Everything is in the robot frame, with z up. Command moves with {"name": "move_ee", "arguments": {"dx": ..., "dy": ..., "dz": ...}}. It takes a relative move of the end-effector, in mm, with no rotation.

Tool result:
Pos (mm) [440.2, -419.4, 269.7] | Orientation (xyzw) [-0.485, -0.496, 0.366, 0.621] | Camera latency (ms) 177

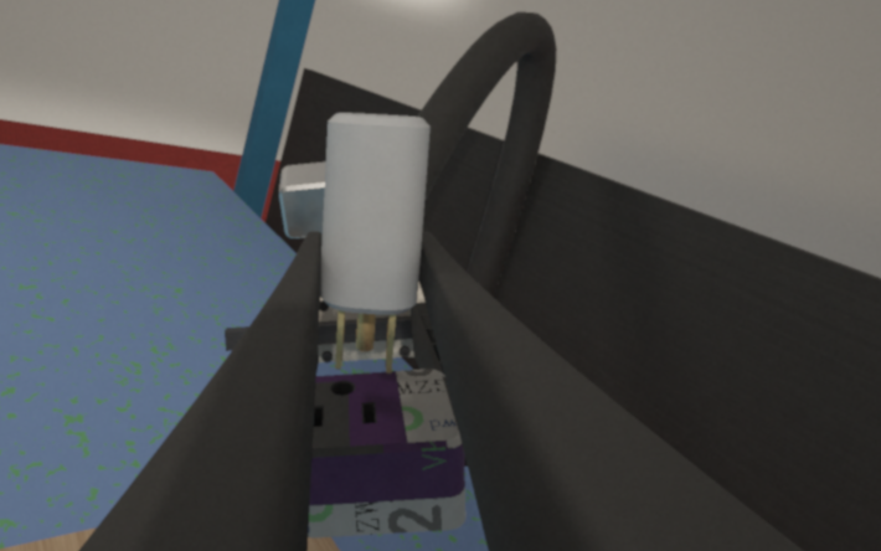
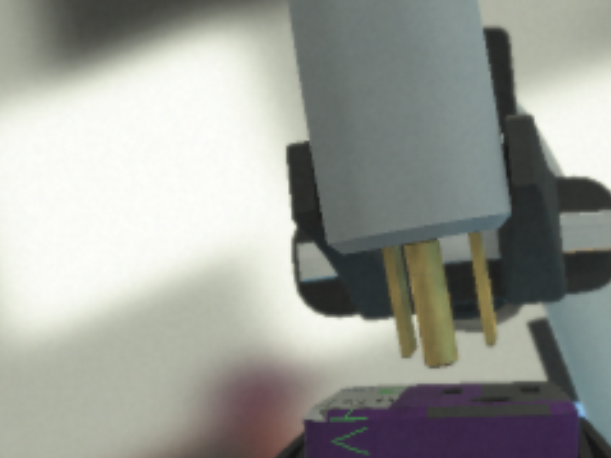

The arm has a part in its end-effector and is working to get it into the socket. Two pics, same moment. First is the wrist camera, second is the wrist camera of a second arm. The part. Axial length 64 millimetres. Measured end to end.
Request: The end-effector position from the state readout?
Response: [440.2, -419.4, 269.7]

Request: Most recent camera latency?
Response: 177 ms
